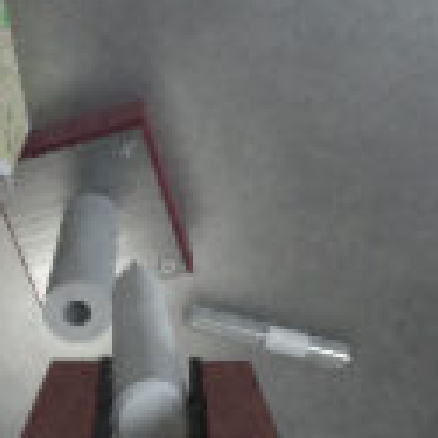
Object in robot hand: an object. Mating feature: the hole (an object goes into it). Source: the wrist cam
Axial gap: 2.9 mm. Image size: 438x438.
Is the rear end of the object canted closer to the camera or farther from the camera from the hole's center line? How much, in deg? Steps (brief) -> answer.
If it were straight, the object would be seen about 28° from end-on
It's seen about 10° from end-on
Its rear end leans 28 - 10 = 18° closer to the camera, so its tip points farther from the camera
=> closer, 18°

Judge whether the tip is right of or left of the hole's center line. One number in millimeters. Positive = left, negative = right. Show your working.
Tip at (133, 262), hole at (76, 313)
Gap along the axis ≈ 2.9 mm
Pushed straight in, it lands at (133, 257)
Its miss has a component of 51.0 px right
Scale that way ≈ 3.86 px/mm
Offset = 51.0 / 3.86 = 13.2 mm
=> -13.2

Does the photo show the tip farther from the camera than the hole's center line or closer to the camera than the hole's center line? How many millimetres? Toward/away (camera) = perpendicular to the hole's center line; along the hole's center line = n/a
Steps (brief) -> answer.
Tip at (133, 262), hole at (76, 313)
Gap along the axis ≈ 2.9 mm
Pushed straight in, it lands at (133, 257)
Its miss has a component of 61.3 px closer to the camera
Scale that way ≈ 3.38 px/mm
Offset = 61.3 / 3.38 = 18.1 mm
=> closer, 18.1 mm

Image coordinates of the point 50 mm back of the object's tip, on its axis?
(138, 308)

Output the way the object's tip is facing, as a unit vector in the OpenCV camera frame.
[-0.02, -0.09, 1.00]
